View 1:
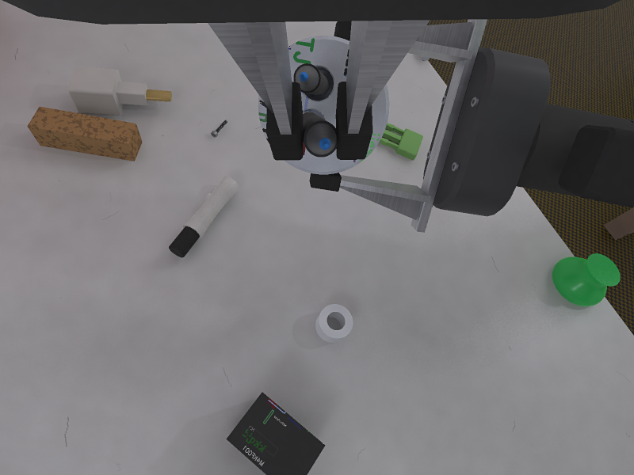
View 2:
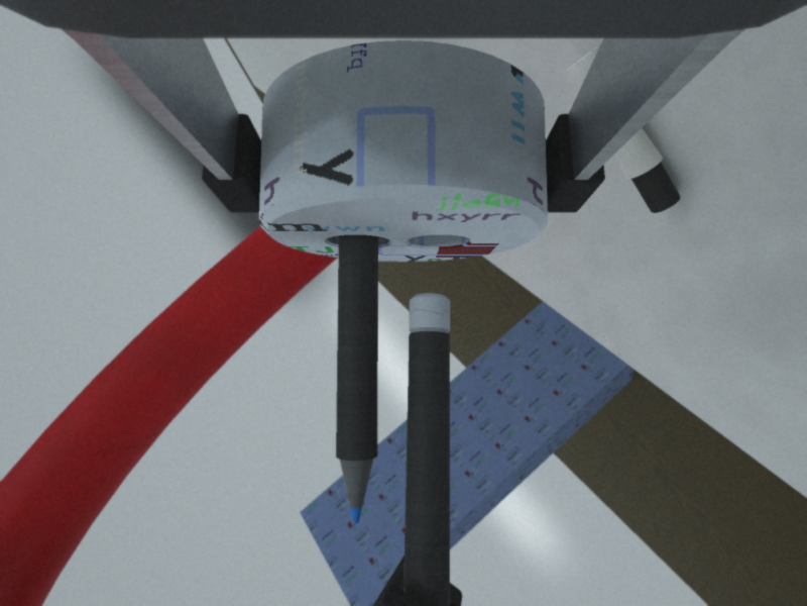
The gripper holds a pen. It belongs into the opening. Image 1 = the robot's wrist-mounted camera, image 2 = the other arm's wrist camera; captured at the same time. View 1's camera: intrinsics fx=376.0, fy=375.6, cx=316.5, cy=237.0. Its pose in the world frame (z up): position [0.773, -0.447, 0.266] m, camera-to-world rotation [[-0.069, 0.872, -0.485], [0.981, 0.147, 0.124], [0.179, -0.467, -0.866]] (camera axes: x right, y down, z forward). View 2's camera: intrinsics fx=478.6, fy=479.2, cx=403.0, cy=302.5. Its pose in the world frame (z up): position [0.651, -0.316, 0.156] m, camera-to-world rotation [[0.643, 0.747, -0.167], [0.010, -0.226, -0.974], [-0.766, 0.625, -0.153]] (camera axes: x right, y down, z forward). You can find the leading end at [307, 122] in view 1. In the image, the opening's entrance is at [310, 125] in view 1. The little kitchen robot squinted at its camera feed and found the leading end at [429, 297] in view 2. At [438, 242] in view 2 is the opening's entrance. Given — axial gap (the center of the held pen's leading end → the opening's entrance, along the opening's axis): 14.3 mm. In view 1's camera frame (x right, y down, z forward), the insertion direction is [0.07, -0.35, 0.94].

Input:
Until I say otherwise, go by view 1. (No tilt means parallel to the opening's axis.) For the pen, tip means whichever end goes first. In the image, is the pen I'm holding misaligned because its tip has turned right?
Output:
No
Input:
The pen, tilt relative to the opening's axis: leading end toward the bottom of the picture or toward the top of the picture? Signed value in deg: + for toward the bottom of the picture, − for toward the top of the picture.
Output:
0
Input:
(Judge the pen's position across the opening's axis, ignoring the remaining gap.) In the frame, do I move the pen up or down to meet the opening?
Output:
down
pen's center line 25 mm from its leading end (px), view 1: [310, 125]
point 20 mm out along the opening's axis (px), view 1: [307, 128]
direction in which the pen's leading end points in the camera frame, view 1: [-0.07, -0.35, 0.94]
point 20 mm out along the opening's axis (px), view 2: [439, 319]
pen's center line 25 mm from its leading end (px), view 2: [428, 395]
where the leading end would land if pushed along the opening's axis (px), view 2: [429, 242]
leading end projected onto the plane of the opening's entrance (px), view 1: [310, 120]
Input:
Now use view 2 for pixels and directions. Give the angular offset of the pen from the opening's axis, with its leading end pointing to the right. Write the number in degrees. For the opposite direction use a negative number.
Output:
1
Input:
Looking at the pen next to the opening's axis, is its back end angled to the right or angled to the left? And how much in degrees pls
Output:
1 degree left
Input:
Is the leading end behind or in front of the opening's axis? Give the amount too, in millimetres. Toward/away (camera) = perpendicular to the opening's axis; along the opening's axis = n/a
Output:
0.4 mm behind
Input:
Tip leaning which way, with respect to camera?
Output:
Away from the camera.
